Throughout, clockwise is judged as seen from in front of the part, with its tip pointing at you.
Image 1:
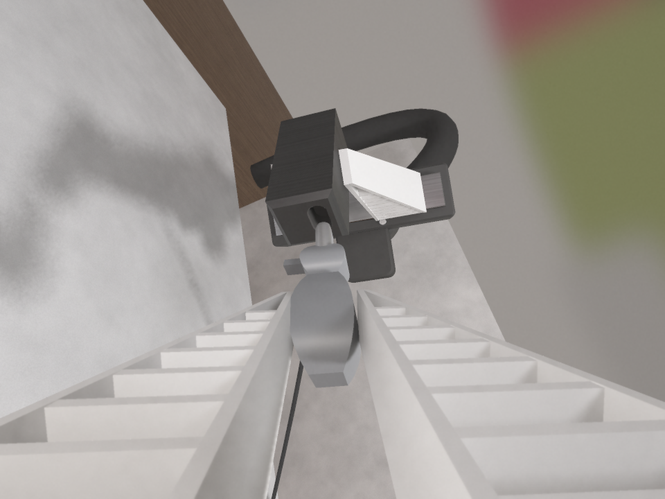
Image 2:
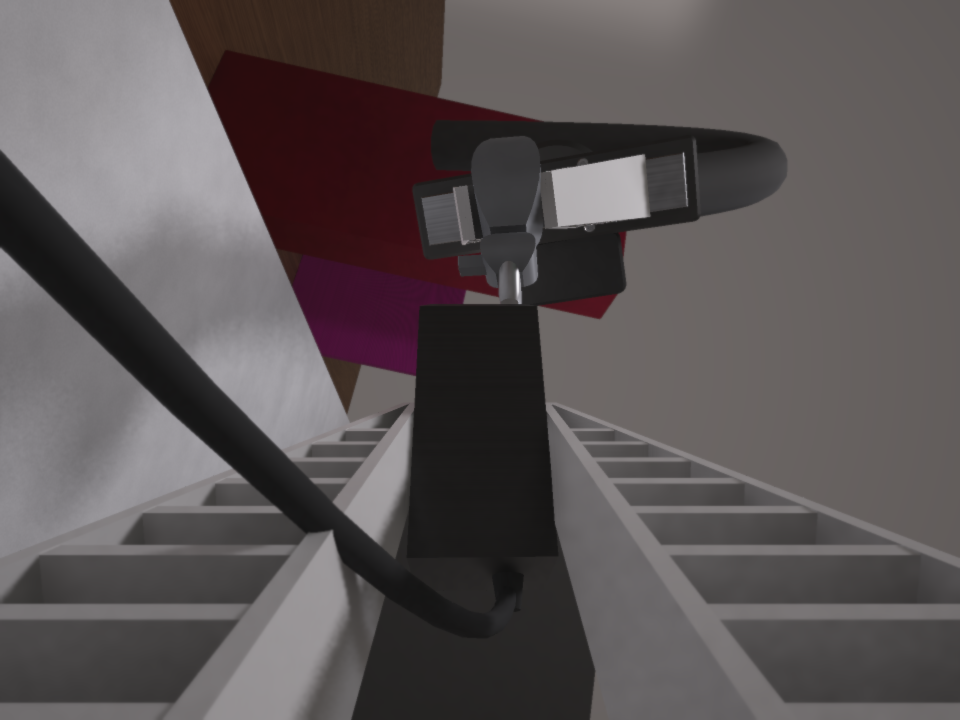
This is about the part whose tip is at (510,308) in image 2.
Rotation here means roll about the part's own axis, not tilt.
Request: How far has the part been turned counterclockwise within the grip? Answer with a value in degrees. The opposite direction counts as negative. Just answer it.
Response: -8
